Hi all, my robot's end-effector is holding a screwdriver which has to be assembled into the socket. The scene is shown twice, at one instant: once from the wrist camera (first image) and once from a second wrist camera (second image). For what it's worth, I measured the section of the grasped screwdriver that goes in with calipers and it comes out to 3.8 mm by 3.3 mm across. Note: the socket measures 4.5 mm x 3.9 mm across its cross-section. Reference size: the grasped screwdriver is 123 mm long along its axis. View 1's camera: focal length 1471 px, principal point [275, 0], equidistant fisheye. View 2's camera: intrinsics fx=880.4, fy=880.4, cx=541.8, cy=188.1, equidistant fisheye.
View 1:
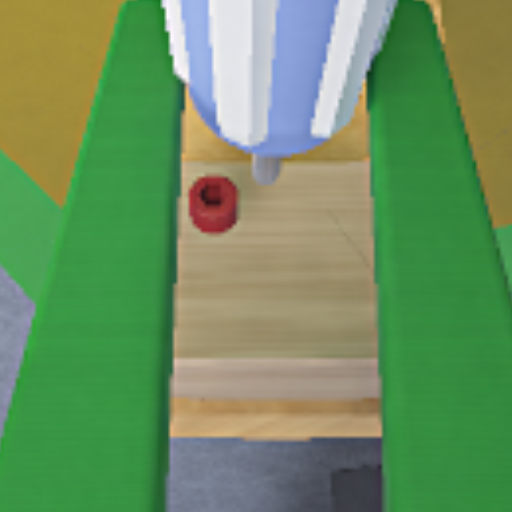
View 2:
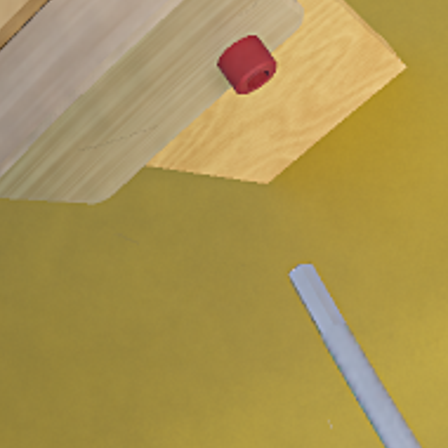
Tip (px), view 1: [265, 172]
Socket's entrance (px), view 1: [213, 194]
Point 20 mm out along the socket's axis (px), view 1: [208, 122]
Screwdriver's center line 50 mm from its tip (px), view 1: [274, 75]
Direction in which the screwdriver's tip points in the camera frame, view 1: [-0.02, 0.30, 0.95]
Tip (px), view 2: [299, 270]
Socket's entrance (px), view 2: [258, 79]
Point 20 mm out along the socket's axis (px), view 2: [335, 183]
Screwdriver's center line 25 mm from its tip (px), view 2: [393, 431]
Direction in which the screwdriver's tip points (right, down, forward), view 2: [-0.55, -0.73, 0.41]
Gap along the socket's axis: 29 mm
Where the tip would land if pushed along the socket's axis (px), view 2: [179, 102]
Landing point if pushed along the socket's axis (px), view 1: [267, 274]
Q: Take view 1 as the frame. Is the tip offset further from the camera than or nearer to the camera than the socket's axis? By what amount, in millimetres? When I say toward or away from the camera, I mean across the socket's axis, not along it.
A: Nearer, 14 mm
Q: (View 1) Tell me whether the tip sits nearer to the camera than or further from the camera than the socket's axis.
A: Nearer
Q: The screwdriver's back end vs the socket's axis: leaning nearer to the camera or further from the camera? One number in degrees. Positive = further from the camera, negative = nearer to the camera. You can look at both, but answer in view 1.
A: -21
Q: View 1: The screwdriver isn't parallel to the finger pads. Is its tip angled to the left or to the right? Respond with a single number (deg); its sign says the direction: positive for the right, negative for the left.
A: -1
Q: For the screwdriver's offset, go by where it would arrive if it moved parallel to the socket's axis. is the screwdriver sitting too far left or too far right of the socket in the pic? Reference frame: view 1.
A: too far right
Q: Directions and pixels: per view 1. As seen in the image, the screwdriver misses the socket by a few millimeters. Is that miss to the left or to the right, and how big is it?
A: To the right, 8 mm
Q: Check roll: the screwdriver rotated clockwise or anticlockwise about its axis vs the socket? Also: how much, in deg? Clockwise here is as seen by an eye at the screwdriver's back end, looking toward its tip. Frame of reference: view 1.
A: Unclear from this view: probably between 35 degrees clockwise and 8 degrees anticlockwise. I'd look again from closer, or from another side.
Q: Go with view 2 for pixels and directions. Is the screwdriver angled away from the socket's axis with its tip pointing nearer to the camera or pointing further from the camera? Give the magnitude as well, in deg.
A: Further, 20 degrees
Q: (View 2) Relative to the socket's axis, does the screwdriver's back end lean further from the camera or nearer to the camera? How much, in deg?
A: Nearer, 20 degrees
